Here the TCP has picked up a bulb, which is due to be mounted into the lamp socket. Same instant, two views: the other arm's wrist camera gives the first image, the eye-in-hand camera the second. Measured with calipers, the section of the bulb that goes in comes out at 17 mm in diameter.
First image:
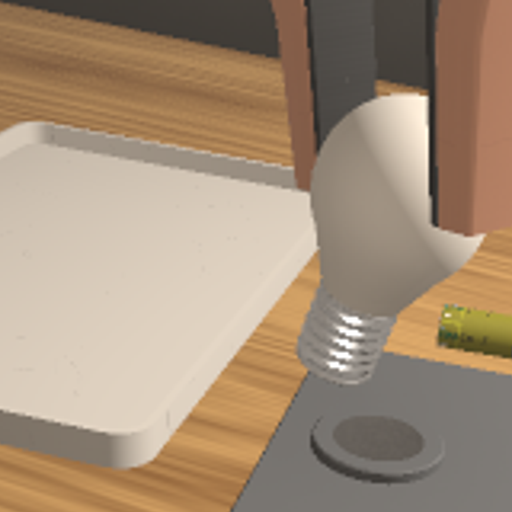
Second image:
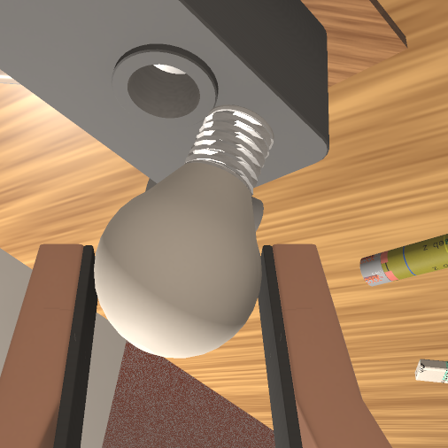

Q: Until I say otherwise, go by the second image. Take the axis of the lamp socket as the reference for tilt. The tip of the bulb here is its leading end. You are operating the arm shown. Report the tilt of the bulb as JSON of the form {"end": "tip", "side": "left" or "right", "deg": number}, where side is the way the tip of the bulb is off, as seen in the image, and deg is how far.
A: {"end": "tip", "side": "right", "deg": 13}

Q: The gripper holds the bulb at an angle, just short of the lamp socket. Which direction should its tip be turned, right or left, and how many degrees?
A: Left, 13 degrees

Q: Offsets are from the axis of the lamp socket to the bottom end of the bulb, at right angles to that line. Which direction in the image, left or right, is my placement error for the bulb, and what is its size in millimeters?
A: Right, 19.7 mm

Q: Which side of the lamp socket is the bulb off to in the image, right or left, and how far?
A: Right, 19.7 mm

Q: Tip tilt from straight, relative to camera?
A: 9° toward the camera.

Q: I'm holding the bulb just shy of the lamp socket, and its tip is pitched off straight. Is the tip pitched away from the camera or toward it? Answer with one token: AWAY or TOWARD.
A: TOWARD

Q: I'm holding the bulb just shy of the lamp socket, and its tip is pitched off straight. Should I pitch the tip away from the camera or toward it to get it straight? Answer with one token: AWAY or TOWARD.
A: AWAY
